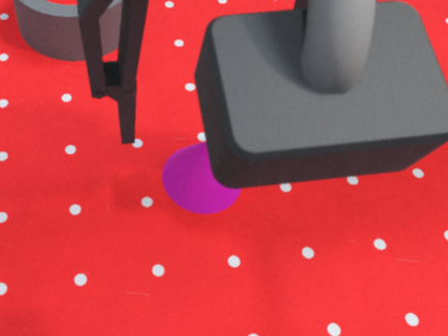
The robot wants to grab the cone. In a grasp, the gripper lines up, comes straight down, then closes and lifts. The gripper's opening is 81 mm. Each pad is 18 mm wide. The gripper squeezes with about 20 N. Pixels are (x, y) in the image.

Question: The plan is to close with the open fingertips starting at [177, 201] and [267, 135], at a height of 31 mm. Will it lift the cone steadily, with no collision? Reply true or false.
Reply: false
